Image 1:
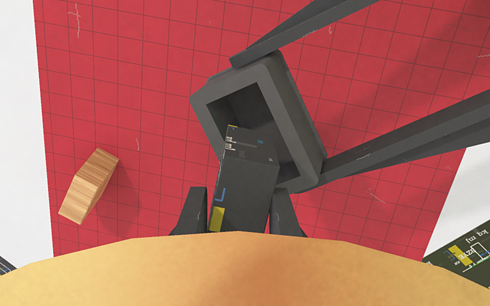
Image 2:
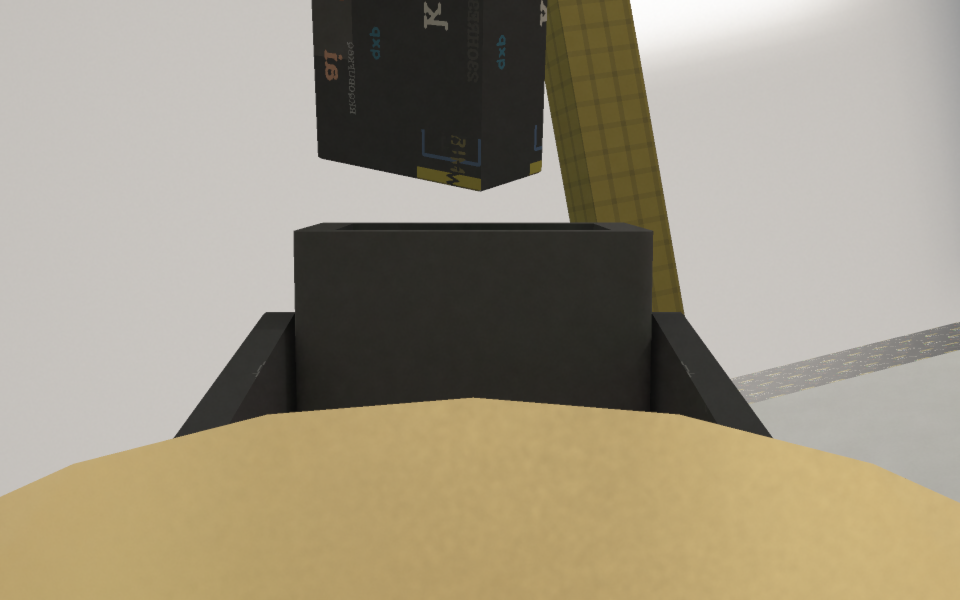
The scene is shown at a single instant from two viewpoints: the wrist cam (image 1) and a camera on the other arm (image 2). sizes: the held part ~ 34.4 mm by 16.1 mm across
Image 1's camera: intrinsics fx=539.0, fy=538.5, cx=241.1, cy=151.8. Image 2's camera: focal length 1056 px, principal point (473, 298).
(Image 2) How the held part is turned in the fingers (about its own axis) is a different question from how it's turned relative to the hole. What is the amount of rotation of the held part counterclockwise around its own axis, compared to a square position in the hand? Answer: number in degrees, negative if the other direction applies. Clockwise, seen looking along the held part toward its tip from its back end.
-11
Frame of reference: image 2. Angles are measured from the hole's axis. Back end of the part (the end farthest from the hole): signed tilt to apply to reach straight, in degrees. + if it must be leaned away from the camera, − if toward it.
14°
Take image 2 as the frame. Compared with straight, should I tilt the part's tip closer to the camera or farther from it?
Closer to the camera.
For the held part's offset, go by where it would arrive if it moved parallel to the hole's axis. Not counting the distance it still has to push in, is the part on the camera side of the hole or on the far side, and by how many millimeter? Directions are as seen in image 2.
On the far side, 7.6 mm.
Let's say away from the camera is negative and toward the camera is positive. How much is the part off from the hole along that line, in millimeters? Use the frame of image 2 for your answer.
-7.6 mm
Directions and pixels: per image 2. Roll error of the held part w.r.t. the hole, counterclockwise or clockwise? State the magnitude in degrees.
38° clockwise
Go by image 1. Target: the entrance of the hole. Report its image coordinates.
(253, 140)
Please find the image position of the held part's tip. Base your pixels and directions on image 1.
(239, 172)
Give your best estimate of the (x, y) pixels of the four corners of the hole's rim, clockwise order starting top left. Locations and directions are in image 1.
(205, 104), (256, 81), (300, 175), (250, 194)
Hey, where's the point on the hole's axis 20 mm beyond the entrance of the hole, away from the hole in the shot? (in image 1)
(242, 157)
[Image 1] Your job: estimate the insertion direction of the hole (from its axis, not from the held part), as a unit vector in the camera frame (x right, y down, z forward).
[0.21, -0.32, 0.92]
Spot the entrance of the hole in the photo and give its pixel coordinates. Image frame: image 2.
(473, 226)
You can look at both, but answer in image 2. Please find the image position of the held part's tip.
(427, 165)
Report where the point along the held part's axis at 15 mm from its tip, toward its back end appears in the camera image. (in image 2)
(426, 73)
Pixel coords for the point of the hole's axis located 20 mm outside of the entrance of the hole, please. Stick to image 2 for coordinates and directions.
(473, 98)
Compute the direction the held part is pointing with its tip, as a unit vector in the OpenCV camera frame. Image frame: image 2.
[-0.01, 0.94, 0.35]
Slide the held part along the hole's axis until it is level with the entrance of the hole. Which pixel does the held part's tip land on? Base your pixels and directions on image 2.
(427, 224)
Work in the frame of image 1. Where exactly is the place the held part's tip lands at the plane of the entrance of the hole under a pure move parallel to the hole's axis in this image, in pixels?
(245, 163)
